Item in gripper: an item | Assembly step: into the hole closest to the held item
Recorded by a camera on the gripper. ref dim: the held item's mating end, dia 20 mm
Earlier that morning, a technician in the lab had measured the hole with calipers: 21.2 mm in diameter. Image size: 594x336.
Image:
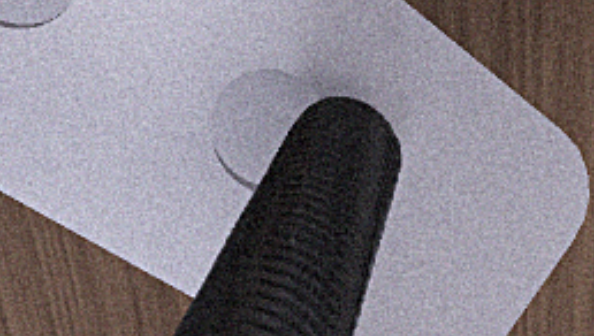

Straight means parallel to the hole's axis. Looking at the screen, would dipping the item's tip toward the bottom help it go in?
Yes
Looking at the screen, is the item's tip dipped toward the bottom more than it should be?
No
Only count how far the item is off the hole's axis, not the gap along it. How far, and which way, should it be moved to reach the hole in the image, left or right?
11.8 mm left
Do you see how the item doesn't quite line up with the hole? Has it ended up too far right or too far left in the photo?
It's ended up too far right.
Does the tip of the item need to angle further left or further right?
Further left
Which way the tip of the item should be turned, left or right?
It should be turned to the left.
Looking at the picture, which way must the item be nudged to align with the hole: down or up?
Up
